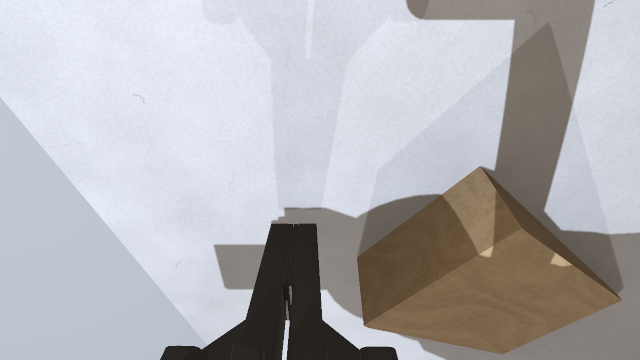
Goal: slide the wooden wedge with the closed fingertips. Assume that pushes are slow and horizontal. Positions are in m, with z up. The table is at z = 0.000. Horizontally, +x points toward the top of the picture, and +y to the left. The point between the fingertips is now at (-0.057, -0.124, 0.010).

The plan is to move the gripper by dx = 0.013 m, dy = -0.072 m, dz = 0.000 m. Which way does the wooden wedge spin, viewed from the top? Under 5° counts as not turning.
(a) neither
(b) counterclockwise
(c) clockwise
c

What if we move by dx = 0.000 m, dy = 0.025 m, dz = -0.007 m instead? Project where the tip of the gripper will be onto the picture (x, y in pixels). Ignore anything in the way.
(224, 226)

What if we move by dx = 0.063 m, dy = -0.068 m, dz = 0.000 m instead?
(580, 45)
